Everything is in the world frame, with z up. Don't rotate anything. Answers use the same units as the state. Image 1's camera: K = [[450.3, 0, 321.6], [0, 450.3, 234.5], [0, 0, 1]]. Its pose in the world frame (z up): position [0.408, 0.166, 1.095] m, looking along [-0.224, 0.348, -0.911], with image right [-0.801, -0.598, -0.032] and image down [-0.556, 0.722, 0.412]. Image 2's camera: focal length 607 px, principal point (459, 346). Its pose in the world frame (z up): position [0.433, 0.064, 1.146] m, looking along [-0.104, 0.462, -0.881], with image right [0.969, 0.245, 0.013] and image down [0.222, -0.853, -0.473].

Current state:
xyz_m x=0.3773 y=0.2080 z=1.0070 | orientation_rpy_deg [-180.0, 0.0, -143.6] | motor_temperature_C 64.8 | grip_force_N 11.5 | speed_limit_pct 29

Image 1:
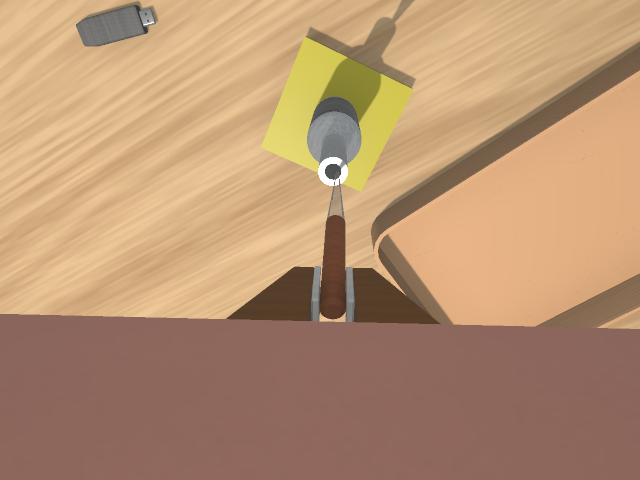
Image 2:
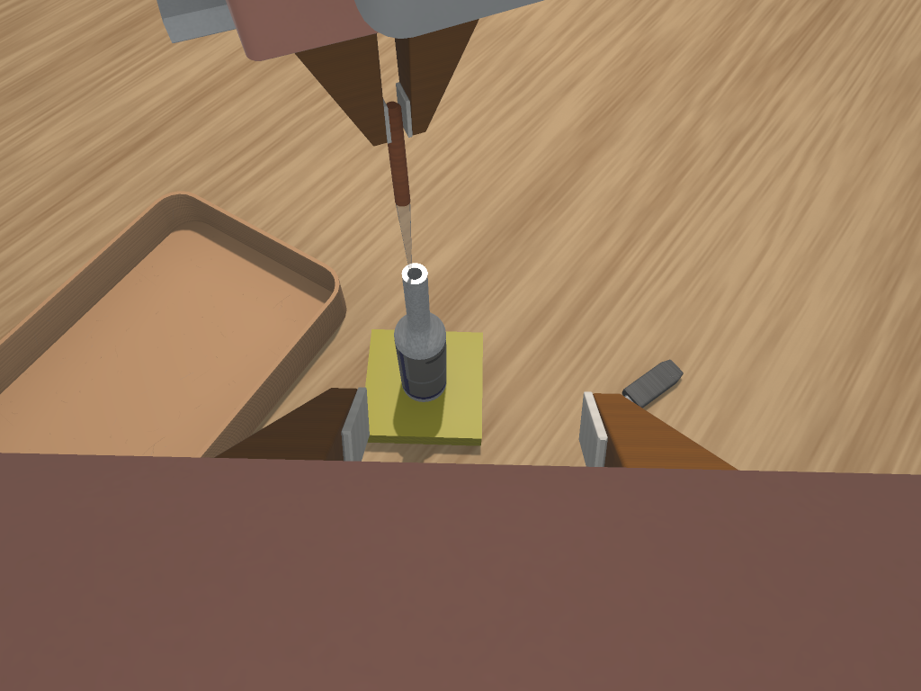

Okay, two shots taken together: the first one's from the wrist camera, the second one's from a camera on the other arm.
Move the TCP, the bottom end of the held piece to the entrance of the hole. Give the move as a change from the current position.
x=0.0013 y=0.0010 z=-0.0013
